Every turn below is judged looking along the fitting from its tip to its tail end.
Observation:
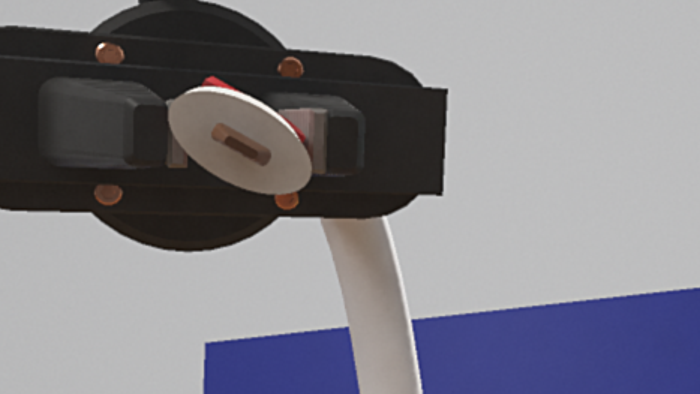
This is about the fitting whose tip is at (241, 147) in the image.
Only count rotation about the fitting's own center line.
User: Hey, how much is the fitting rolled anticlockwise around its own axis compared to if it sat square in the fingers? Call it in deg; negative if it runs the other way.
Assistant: -27
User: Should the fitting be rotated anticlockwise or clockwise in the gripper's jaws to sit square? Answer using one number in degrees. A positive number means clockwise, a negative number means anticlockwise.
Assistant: -27
